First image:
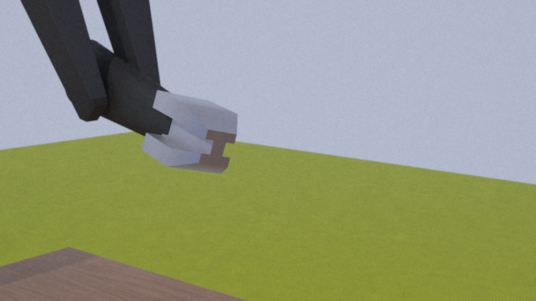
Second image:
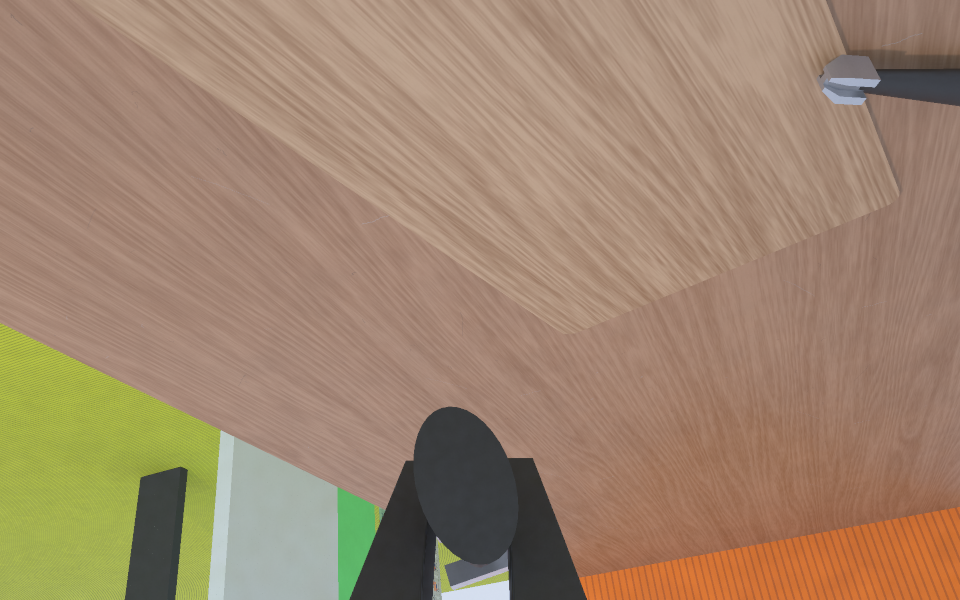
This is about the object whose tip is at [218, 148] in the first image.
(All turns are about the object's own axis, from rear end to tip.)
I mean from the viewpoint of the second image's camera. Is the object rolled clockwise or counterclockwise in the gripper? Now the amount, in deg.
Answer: 17° counterclockwise
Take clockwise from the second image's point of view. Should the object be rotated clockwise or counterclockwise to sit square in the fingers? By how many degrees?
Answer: 17° clockwise
